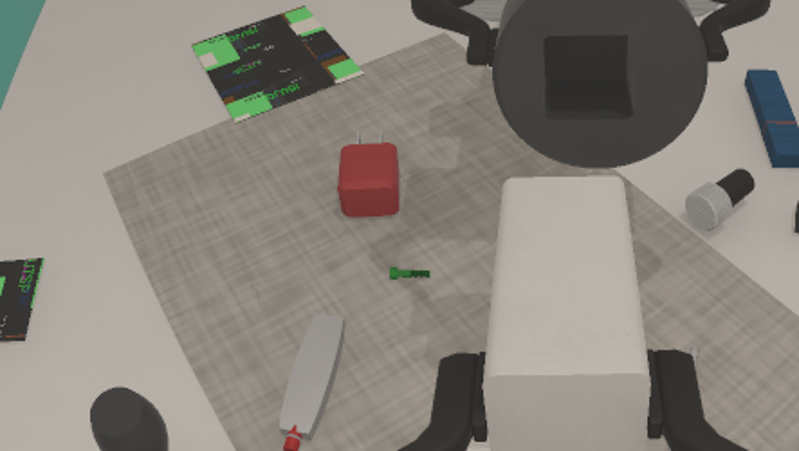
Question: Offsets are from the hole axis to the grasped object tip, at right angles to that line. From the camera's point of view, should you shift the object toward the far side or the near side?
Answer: The near side

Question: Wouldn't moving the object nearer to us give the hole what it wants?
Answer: Yes

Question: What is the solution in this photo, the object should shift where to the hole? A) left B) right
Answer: B

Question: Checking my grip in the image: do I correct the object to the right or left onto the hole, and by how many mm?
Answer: Right, 8.7 mm
